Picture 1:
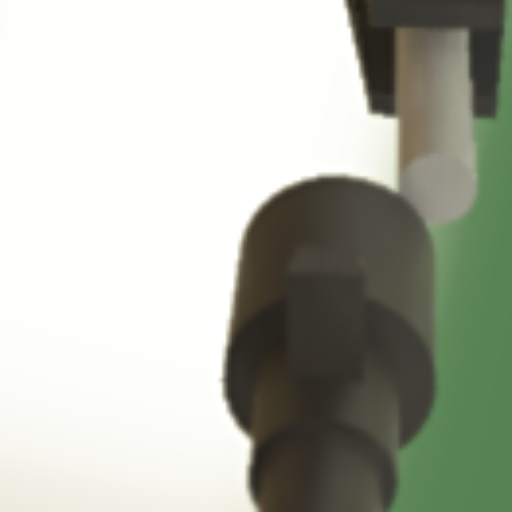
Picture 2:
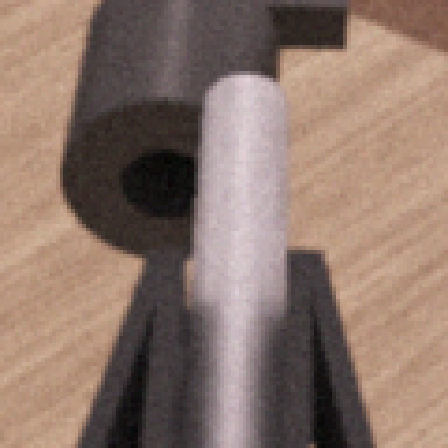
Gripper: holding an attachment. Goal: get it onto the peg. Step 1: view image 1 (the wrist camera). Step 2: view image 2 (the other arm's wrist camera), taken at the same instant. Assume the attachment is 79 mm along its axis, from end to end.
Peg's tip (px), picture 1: [437, 189]
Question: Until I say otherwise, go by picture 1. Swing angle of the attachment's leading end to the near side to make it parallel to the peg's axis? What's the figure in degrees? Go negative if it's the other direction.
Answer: +1
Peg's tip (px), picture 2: [246, 108]
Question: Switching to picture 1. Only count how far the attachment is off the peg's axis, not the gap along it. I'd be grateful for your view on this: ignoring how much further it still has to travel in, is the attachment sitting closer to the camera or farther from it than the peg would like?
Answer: farther
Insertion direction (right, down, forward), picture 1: [0.02, -0.64, 0.77]
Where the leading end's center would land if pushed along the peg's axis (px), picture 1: [336, 255]
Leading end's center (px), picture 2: [165, 184]
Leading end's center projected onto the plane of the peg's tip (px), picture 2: [165, 192]
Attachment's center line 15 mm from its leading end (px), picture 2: [178, 85]
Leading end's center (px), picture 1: [336, 261]
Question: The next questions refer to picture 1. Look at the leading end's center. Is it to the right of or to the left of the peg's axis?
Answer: Left
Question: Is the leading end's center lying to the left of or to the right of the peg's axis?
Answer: Left
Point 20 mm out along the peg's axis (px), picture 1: [441, 307]
